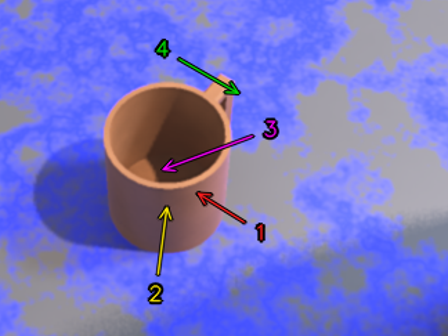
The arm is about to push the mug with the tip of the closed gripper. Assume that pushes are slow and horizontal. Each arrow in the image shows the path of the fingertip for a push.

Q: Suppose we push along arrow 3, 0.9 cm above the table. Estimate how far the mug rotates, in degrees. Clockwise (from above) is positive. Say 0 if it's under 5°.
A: -23
